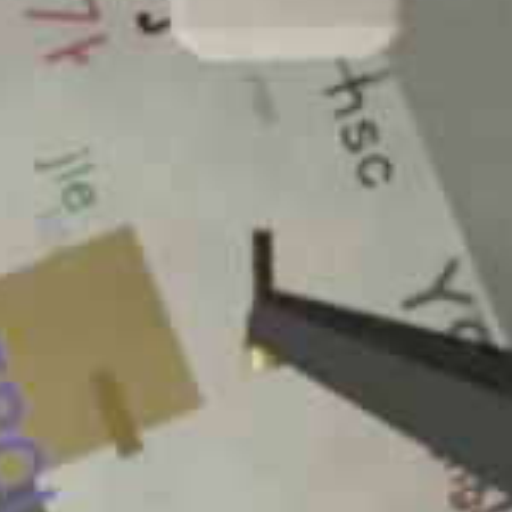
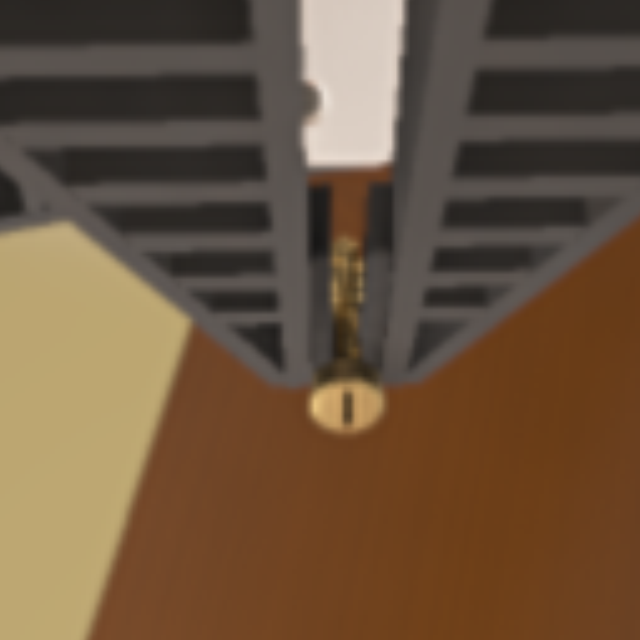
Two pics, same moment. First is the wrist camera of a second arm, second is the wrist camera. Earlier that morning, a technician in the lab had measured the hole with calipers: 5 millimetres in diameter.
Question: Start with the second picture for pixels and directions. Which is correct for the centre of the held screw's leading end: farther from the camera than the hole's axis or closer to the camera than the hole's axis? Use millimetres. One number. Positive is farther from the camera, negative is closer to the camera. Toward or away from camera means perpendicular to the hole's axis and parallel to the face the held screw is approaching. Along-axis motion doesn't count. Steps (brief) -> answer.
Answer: The second picture: tip at (341, 253), hole at (304, 103)
The first picture: tip at (261, 229), hole at (246, 53)
Let g be the gap along the axis, d the offset away from the second picture's camera, and s the offset to the right in the second picture
s ≈ 4.0 mm
In the second picture it looks 15.1 mm out along the axis: 0.58 g + 0.82 d - 0.02 s = 15.1
In the first picture it looks 28.7 mm out along the axis: 1.0 g + 0.07 s = 28.7
Solving: g = 28.4 mm, d = -1.6 mm
Answer: -1.6
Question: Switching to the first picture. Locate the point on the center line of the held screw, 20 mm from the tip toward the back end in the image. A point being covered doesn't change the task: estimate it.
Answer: (265, 345)
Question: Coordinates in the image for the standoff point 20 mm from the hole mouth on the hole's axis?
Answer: (250, 180)
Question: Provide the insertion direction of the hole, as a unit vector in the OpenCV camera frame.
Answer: [-0.02, -0.99, -0.16]
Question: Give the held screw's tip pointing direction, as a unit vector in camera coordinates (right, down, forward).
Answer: [-0.02, -0.99, -0.16]
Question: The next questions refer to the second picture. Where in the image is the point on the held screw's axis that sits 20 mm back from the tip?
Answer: (346, 384)
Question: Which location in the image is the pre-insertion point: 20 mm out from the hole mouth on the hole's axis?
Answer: (306, 214)
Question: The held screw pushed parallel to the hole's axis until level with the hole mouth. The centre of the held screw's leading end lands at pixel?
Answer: (335, 90)
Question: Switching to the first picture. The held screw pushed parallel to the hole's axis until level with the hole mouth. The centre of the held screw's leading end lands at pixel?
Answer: (257, 55)
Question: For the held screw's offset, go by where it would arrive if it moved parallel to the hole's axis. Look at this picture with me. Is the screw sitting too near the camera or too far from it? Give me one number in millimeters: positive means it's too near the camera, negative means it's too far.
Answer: -4.0 mm
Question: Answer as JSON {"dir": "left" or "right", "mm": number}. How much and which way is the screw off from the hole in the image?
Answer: {"dir": "right", "mm": 1.7}
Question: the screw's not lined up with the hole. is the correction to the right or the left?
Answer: to the left
